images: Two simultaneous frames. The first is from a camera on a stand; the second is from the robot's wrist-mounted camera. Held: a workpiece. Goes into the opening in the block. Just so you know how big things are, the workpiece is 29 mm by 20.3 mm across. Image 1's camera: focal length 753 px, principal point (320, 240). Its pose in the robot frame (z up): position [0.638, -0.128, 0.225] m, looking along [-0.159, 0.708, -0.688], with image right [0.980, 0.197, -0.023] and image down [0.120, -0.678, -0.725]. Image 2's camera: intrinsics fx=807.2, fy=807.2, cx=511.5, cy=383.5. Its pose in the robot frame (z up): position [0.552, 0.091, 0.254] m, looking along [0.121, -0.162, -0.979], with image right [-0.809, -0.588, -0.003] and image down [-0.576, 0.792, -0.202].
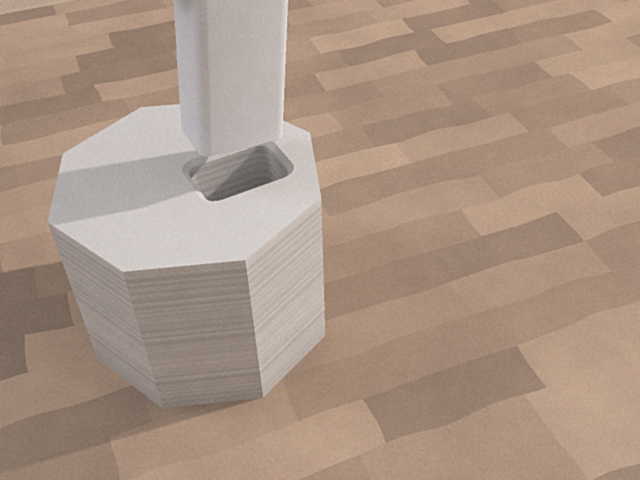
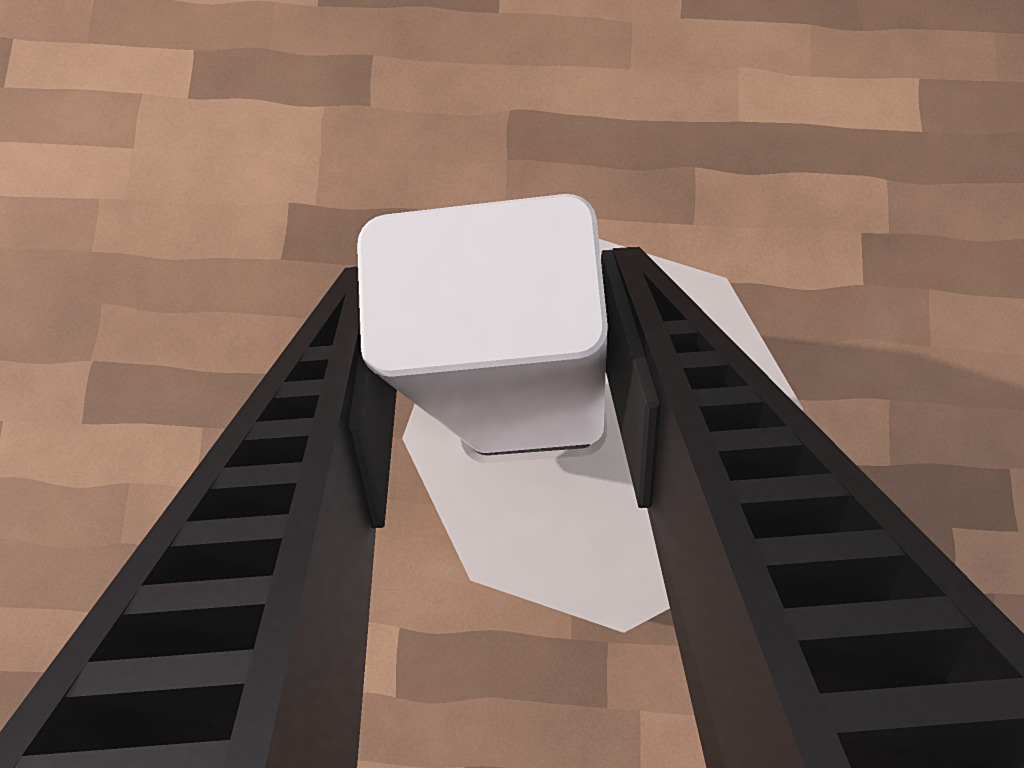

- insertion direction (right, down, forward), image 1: [0.02, 0.72, 0.69]

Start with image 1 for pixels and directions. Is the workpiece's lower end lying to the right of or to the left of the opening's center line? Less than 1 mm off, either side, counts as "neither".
neither

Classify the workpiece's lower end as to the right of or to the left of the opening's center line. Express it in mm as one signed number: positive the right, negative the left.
-0.5
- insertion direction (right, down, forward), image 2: [0.00, 0.20, 0.98]
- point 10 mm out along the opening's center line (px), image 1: (234, 143)

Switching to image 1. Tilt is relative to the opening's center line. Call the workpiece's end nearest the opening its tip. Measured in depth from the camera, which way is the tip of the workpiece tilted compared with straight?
Toward the camera

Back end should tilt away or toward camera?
toward
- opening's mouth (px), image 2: (531, 405)
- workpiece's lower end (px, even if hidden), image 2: (533, 402)
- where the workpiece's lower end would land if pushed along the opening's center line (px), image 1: (236, 165)
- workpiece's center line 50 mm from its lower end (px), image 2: (507, 346)
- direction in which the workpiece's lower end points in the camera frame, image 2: [0.11, 0.20, 0.98]
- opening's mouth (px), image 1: (237, 167)
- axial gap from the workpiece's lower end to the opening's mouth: 13.1 mm
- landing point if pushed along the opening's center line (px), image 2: (532, 412)

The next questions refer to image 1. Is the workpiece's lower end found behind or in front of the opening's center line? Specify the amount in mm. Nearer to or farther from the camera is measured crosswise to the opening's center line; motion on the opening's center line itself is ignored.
behind, 1.5 mm

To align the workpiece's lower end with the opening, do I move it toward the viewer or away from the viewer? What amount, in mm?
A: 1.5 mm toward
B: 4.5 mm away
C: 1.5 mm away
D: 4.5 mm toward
A
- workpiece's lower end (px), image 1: (232, 133)
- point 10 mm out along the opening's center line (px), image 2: (532, 397)
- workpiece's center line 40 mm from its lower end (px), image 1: (230, 16)
